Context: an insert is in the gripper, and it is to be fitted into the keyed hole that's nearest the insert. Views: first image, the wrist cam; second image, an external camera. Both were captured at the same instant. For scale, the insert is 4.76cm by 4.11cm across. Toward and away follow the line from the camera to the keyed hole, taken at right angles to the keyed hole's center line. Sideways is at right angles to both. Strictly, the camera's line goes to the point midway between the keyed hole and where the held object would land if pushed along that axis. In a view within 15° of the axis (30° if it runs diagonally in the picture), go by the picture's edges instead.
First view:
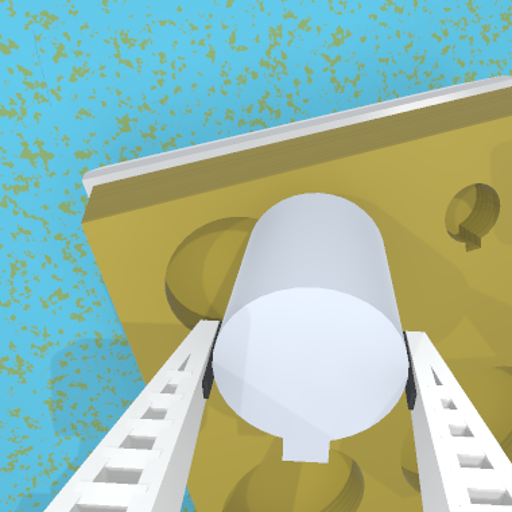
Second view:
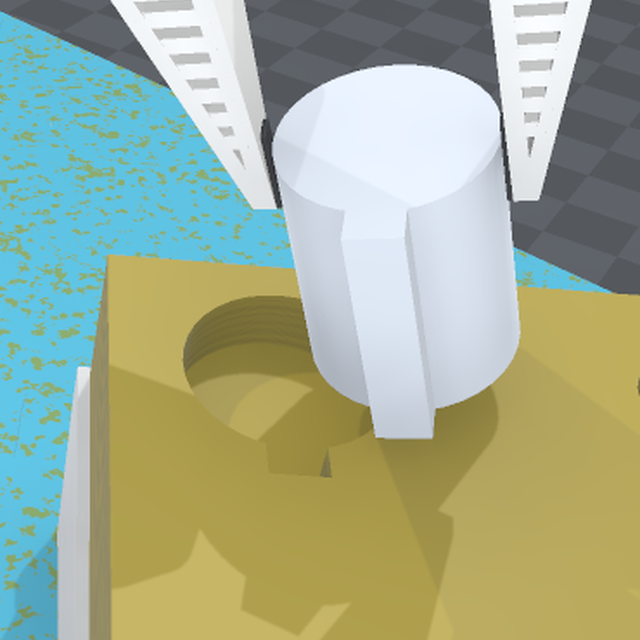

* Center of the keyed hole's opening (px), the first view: (236, 281)
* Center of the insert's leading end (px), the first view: (315, 257)
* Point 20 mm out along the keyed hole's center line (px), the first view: (247, 313)
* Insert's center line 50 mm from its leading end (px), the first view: (310, 366)
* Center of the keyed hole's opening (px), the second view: (288, 368)
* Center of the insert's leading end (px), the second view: (414, 334)
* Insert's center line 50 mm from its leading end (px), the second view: (386, 141)
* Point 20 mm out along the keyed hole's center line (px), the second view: (307, 296)
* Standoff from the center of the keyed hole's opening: 7.8 mm
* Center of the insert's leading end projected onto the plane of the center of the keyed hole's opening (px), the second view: (405, 361)
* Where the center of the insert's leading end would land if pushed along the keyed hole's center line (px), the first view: (308, 247)
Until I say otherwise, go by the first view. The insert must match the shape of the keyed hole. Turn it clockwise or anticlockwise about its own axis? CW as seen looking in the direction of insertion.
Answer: Anticlockwise
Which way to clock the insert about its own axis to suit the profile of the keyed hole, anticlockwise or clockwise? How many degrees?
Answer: Anticlockwise, 12°
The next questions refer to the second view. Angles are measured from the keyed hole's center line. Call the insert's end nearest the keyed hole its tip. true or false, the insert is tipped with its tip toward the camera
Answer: false
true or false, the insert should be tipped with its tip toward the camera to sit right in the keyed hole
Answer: true
